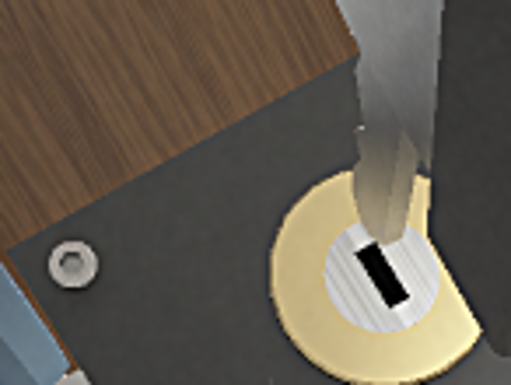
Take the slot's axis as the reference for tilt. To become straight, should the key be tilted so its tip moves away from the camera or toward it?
It should be tilted so its tip moves toward the camera.
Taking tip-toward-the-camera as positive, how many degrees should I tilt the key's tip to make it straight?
4 degrees
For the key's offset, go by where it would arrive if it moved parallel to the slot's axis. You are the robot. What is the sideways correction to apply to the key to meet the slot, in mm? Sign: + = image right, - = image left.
+1 mm
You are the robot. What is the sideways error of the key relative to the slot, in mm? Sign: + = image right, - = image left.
-1 mm
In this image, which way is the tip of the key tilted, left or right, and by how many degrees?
Left, 3 degrees
